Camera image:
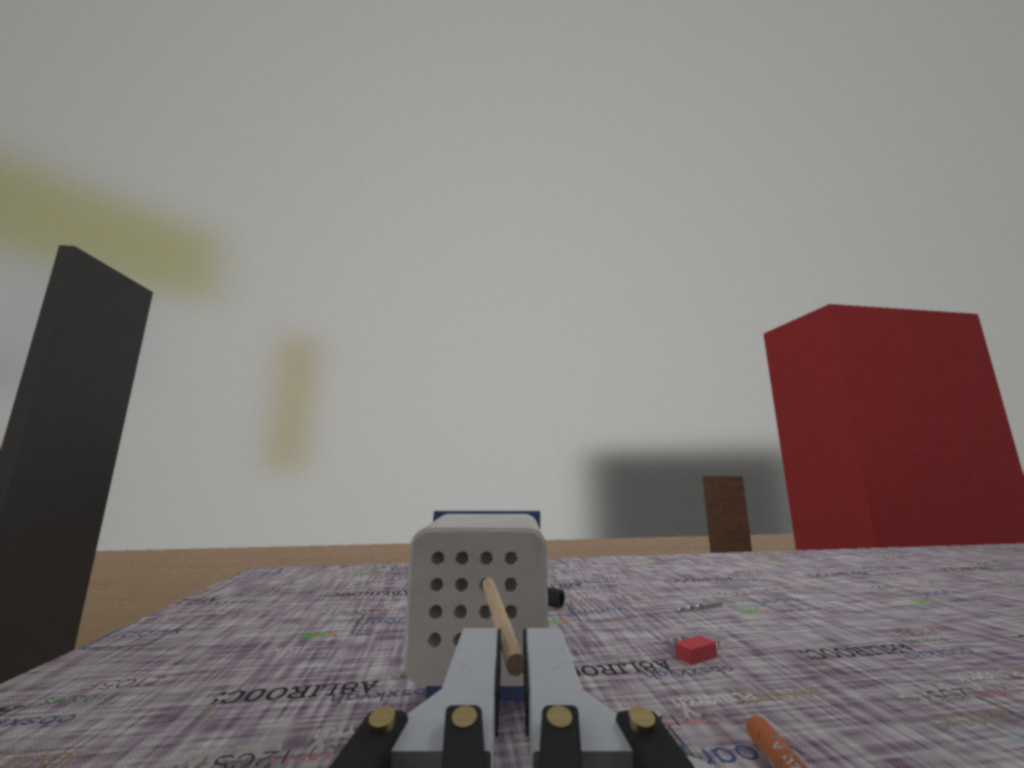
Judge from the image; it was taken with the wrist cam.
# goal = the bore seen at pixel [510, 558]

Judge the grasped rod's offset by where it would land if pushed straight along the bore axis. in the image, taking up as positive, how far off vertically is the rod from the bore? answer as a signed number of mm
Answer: -7.5 mm

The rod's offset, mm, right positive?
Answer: -9.2 mm

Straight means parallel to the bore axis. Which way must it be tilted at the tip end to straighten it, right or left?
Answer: right

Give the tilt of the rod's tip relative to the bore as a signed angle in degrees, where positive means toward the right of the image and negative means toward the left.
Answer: -8.6°
